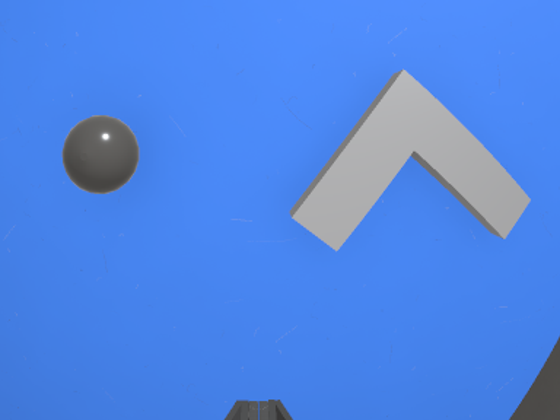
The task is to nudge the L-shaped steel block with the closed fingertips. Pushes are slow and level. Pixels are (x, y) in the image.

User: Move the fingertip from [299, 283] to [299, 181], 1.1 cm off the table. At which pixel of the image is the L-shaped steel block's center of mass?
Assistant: [419, 166]

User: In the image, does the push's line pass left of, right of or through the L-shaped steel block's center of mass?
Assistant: Left of it

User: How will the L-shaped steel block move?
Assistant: It slides, and turns clockwise by about 15° (seen from above).
